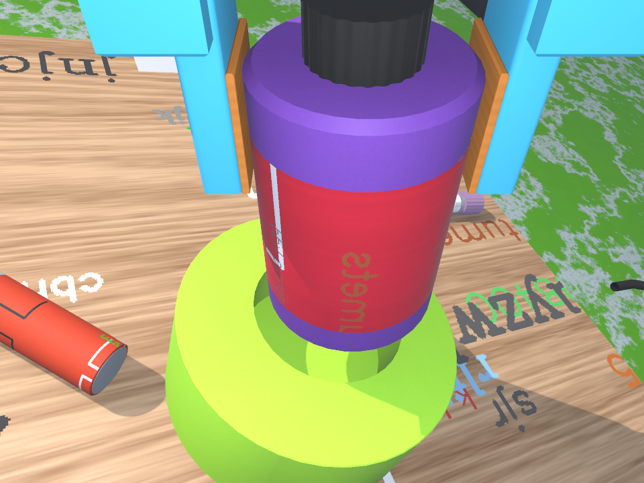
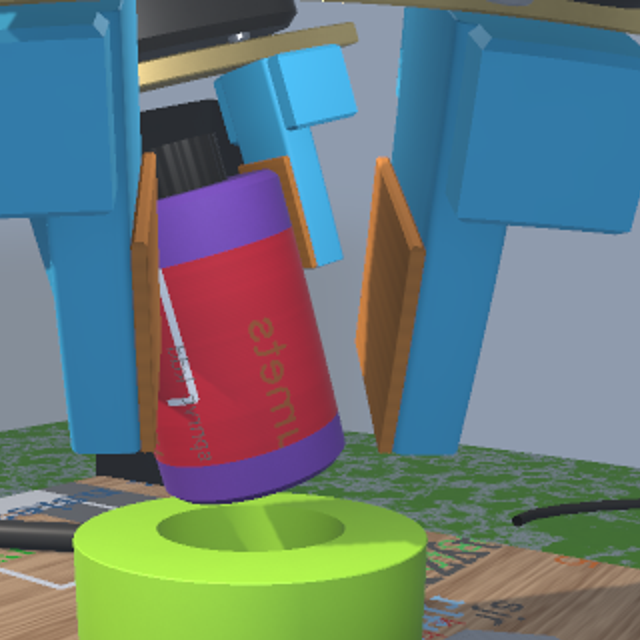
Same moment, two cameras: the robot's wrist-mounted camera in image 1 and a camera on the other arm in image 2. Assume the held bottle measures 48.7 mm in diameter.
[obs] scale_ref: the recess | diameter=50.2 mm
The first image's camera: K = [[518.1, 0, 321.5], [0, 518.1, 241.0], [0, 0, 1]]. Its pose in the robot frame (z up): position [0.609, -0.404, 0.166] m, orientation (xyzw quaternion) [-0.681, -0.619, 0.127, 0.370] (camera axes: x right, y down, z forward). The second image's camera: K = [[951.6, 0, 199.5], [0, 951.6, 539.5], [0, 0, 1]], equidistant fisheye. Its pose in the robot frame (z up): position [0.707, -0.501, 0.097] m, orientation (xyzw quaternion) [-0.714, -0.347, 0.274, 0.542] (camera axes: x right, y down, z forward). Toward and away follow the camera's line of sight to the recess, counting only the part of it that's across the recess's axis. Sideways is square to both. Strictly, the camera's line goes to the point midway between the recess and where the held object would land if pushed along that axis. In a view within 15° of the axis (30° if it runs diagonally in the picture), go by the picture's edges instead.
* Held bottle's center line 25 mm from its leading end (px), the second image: (231, 378)
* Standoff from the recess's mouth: 1.58 cm
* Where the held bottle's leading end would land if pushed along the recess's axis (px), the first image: (333, 314)

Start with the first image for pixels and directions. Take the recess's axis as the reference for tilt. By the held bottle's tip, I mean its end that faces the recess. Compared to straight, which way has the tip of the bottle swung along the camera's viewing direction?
Away from the camera
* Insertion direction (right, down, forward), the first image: [-0.29, 0.66, 0.69]
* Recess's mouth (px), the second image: (250, 526)
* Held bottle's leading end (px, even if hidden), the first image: (349, 284)
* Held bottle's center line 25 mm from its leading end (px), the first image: (352, 227)
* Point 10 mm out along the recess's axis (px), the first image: (339, 293)
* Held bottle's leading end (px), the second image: (256, 467)

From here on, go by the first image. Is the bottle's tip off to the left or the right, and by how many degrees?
The right, 15°

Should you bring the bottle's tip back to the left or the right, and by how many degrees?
The left, 15°
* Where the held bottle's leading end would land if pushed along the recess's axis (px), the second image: (256, 526)
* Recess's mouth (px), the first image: (329, 311)

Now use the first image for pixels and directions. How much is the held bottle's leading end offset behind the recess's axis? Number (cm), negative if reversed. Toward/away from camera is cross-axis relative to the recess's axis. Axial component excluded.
-0.03
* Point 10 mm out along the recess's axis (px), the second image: (250, 489)
